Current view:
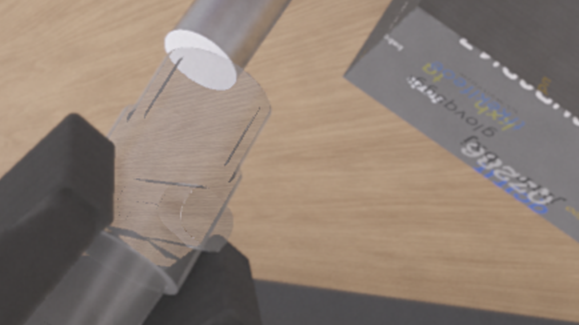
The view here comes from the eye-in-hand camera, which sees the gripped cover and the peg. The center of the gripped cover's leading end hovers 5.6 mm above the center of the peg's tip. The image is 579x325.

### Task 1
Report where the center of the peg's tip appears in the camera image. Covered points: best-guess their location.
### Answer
(200, 61)
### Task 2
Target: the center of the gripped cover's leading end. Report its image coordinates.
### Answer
(217, 87)
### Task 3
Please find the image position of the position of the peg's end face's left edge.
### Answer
(166, 37)
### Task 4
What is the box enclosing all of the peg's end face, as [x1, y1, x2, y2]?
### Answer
[165, 30, 235, 89]
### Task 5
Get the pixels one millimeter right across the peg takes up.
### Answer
6.3
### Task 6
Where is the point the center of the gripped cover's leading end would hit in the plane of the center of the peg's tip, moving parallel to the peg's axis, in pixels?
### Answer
(236, 59)
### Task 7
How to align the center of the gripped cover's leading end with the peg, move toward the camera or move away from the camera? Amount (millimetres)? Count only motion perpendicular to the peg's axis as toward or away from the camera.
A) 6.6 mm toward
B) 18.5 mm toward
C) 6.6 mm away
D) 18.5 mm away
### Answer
C
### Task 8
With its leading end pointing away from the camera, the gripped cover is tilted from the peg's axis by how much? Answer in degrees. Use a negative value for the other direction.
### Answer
-1
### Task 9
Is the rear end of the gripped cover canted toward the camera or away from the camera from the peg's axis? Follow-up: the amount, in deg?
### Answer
Away, 1°
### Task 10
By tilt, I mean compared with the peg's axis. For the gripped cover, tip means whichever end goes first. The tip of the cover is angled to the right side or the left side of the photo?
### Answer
It is angled to the left side.
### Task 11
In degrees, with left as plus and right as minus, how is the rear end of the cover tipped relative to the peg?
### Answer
-3°
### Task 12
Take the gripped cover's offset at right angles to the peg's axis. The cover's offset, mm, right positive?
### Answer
4.5 mm
